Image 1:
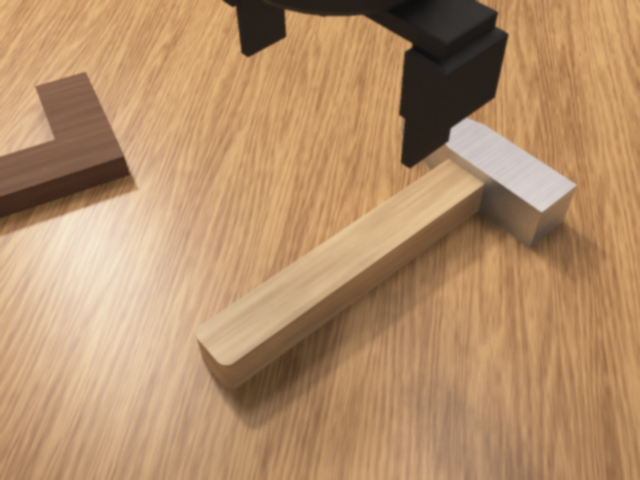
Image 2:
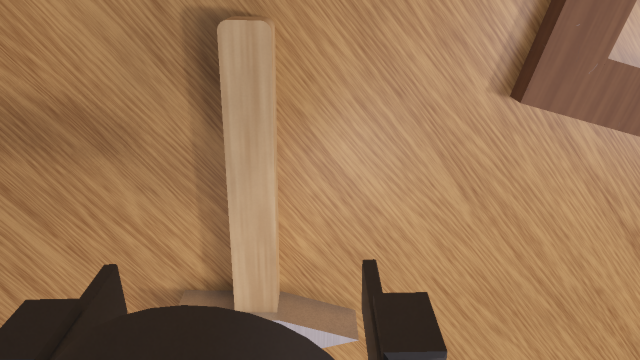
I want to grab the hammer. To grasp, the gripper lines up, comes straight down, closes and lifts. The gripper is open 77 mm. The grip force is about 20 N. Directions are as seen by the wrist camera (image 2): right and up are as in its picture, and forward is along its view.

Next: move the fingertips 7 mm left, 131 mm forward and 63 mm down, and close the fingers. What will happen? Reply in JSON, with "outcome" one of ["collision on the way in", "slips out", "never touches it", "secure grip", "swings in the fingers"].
{"outcome": "collision on the way in"}
